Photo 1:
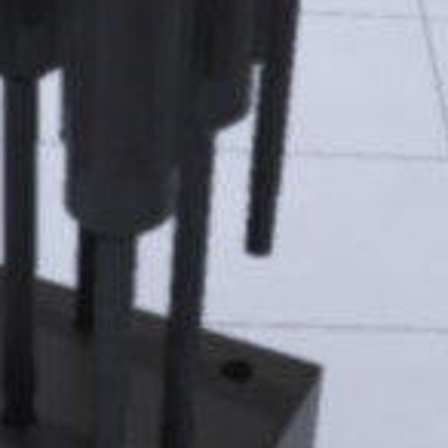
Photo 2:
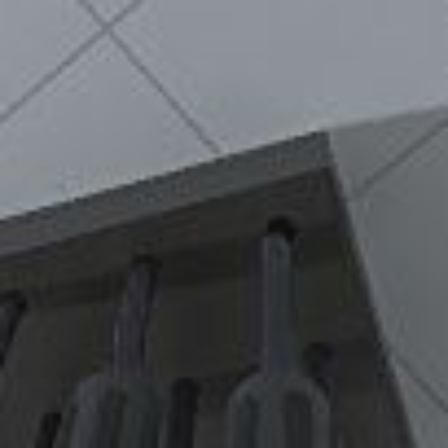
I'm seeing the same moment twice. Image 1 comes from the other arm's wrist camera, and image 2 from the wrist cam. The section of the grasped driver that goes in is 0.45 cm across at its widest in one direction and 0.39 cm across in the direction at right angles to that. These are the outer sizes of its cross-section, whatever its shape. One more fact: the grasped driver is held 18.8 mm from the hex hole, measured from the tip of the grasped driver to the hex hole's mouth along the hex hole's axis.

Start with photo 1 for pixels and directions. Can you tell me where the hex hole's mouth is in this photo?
[237, 370]

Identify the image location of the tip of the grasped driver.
[258, 250]

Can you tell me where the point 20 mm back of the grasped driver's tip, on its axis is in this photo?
[270, 127]

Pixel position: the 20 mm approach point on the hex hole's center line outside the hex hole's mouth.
[247, 257]

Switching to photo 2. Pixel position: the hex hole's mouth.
[280, 230]

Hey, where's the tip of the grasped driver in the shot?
[275, 246]

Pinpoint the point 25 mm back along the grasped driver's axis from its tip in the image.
[276, 304]

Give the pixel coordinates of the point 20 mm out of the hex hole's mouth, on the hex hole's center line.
[281, 271]

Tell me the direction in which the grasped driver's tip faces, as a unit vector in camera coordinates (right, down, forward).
[0.02, -0.31, 0.95]

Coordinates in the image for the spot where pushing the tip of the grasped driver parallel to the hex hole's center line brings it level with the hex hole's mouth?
[275, 209]

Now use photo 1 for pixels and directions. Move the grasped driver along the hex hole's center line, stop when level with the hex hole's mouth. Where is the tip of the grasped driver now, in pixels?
[247, 355]

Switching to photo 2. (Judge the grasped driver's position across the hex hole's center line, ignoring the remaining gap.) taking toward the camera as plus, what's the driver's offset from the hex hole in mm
+3.6 mm

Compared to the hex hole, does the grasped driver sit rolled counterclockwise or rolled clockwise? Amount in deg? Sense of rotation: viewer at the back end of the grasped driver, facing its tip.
Can't tell exactly from this view: probably between 40° clockwise and 10° clockwise. A closer look or another angle would help.

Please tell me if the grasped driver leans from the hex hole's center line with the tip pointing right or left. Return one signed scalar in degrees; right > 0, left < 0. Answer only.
0
